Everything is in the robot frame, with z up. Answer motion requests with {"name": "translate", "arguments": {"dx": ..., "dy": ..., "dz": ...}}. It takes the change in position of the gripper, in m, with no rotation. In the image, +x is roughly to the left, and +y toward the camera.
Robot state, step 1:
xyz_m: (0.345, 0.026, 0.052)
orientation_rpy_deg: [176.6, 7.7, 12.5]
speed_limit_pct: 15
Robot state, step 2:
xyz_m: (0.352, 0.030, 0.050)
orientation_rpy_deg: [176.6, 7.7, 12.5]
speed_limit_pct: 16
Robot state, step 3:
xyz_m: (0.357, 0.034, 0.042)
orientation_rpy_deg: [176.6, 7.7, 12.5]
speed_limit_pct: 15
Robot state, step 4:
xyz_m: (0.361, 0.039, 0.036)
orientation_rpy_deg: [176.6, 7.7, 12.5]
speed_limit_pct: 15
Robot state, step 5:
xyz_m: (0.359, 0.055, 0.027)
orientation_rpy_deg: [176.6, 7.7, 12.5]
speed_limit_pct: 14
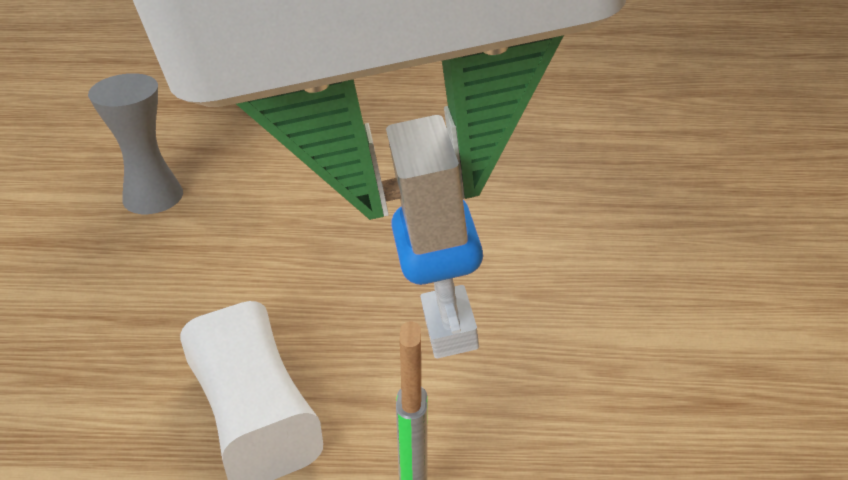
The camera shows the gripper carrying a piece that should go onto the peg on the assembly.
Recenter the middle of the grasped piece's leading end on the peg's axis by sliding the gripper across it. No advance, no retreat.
{"name": "translate", "arguments": {"dx": 0.012, "dy": -0.001, "dz": 0.000}}
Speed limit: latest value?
14%
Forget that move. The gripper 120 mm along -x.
{"name": "translate", "arguments": {"dx": -0.120, "dy": 0.000, "dz": 0.000}}
